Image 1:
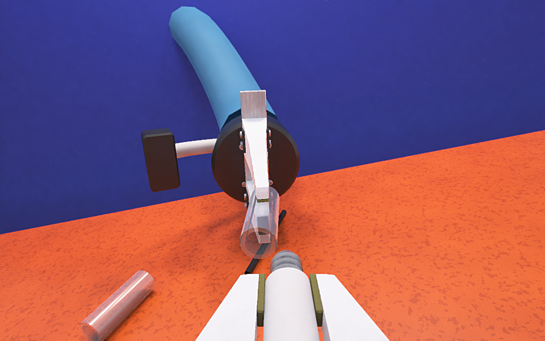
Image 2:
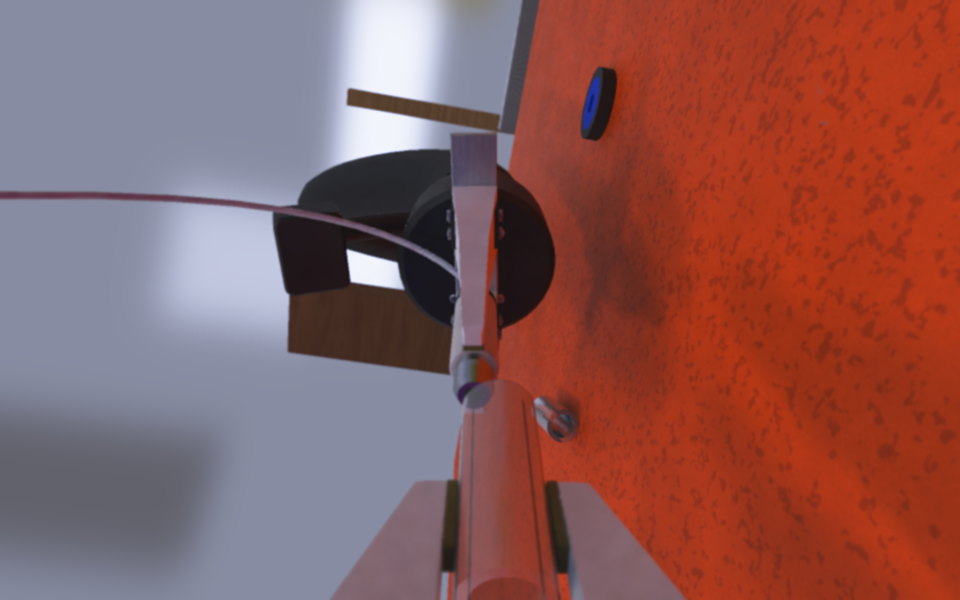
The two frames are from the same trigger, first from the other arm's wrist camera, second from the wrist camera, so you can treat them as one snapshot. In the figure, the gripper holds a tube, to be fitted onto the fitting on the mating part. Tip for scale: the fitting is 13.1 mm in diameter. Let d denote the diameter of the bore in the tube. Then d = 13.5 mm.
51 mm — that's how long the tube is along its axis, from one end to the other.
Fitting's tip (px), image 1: (285, 260)
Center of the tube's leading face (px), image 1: (258, 243)
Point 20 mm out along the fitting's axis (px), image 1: (284, 234)
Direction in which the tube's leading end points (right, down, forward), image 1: [-0.04, 0.34, -0.94]
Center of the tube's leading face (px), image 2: (498, 408)
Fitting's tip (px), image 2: (473, 395)
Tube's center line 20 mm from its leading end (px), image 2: (501, 466)
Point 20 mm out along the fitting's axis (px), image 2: (472, 439)
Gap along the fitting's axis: 23.0 mm
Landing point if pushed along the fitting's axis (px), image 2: (496, 360)
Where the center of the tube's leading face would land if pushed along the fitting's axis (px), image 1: (255, 274)
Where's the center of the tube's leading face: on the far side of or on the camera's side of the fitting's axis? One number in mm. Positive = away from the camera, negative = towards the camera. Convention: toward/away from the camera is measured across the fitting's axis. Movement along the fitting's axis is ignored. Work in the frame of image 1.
7.1
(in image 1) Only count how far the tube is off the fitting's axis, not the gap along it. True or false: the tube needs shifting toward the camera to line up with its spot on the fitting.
True
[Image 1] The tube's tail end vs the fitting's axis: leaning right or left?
Right
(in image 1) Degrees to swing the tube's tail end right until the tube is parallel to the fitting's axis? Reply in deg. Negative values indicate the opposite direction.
-2.6
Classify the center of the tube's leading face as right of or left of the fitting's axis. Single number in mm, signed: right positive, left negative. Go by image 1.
-12.5
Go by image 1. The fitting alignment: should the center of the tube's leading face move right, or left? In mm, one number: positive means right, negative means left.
12.5
